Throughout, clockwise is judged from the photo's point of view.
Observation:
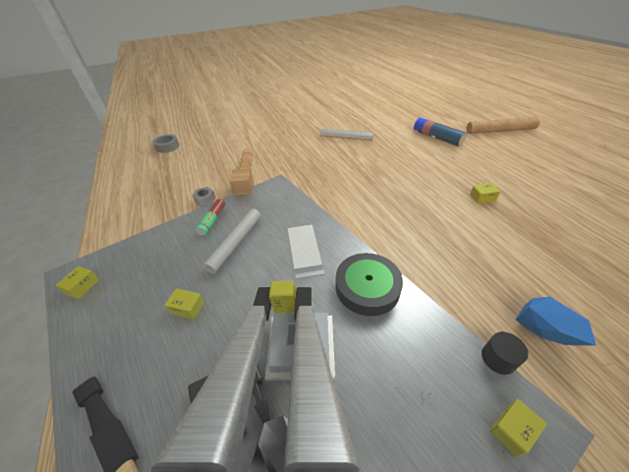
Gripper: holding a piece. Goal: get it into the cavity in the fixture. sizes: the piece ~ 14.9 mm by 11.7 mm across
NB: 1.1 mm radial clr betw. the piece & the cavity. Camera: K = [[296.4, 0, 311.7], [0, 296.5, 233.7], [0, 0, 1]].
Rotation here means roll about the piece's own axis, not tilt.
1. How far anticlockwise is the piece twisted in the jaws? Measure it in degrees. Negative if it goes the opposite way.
0
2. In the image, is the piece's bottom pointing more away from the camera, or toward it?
away
